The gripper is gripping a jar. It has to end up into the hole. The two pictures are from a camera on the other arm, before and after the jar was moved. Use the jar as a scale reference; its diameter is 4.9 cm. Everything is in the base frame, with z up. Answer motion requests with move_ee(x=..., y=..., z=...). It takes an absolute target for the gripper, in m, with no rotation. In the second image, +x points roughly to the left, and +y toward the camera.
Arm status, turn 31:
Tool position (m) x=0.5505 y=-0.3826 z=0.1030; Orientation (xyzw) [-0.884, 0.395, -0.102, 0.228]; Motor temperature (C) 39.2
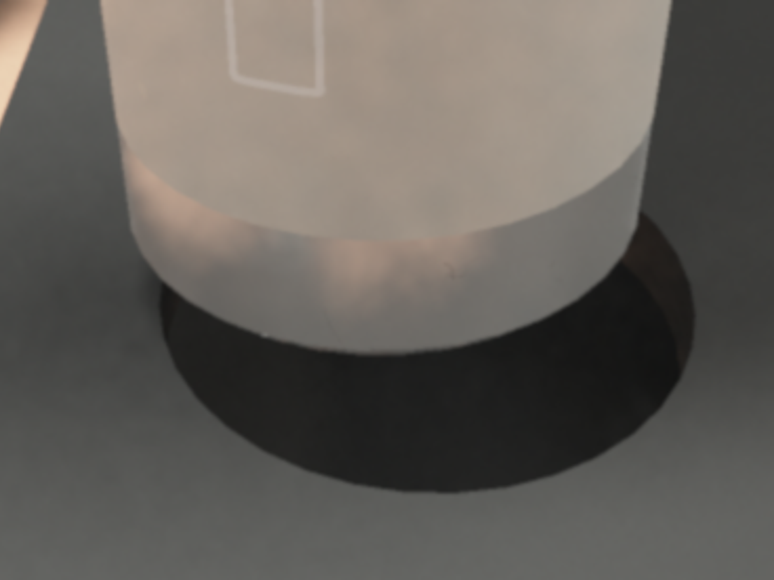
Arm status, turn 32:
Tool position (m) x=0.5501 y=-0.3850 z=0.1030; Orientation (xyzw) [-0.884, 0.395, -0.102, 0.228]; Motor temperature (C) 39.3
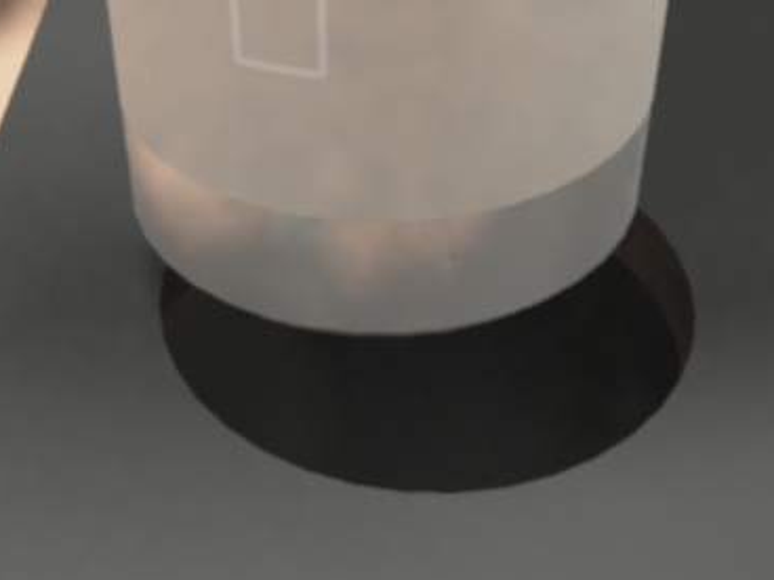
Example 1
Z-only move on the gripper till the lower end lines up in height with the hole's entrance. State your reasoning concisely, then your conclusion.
Now at x=0.5501 y=-0.3850 z=0.1030
Move by x=0.0000 y=0.0000 z=-0.0068
x: 0.5501 + 0.0000 = 0.5501
y: -0.3850 + 0.0000 = -0.3850
z: 0.1030 - 0.0068 = 0.0962
Answer: move_ee(x=0.5501, y=-0.3850, z=0.0962)

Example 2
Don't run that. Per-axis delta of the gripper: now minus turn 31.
x=-0.0004 y=-0.0024 z=0.0000

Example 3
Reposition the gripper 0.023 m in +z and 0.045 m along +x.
move_ee(x=0.5951, y=-0.3850, z=0.1260)
